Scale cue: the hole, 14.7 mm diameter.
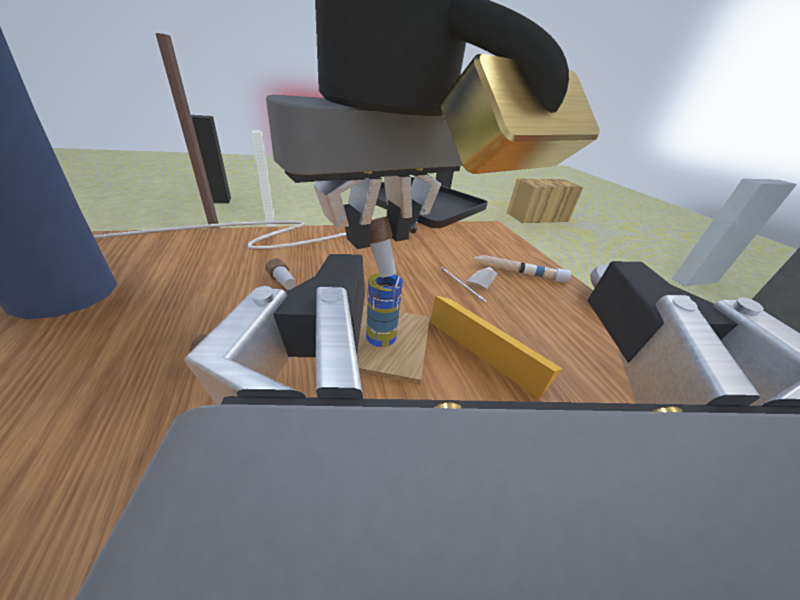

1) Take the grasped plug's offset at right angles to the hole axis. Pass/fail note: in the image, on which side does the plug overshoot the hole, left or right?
Right
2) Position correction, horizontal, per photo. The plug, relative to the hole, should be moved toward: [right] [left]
Left
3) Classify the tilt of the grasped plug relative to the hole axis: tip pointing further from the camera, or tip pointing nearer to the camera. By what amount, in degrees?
nearer, 17°
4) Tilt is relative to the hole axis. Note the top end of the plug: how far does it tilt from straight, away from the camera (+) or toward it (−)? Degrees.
17°
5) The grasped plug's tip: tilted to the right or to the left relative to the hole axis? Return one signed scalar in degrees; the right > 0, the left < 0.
19
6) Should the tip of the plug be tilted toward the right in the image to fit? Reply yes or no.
no
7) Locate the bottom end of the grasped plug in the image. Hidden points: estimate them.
(388, 274)
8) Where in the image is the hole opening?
(385, 281)
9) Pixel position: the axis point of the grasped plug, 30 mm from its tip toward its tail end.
(376, 232)
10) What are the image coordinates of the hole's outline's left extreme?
(375, 280)
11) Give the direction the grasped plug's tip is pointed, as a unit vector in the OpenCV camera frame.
[0.24, 0.92, 0.32]
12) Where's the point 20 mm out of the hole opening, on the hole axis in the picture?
(387, 256)
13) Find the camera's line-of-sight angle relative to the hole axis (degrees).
58°
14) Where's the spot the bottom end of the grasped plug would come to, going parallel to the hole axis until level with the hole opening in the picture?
(387, 281)
